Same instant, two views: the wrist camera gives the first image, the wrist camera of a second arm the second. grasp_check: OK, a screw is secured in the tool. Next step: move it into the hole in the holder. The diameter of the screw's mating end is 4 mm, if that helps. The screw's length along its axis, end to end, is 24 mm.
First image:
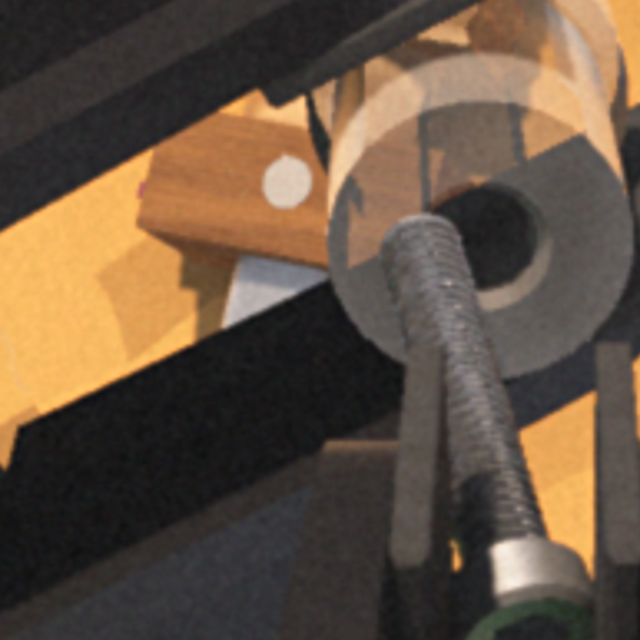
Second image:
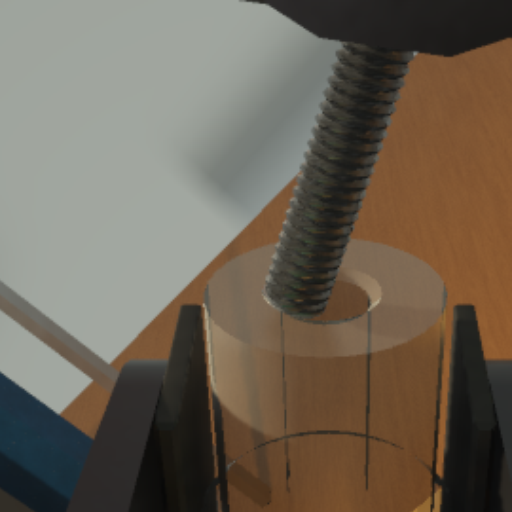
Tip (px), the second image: (293, 301)
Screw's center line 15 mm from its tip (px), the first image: (483, 474)
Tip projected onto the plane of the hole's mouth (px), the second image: (293, 311)
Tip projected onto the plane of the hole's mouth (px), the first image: (418, 237)
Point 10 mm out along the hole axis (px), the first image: (490, 350)
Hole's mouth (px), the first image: (480, 247)
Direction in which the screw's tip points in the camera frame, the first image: [-0.20, -0.78, 0.59]
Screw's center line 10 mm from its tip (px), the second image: (345, 144)
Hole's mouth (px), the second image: (325, 292)
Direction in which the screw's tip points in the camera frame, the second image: [-0.30, 0.78, 0.55]
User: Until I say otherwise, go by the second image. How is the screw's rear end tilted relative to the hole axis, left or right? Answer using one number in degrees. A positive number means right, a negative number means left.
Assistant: 18
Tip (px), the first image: (419, 244)
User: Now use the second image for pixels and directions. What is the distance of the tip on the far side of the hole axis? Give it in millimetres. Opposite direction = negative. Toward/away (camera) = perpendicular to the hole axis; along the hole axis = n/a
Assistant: -2
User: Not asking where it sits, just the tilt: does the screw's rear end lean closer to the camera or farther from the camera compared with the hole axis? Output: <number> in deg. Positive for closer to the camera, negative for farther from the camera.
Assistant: -1
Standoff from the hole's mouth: 1 mm
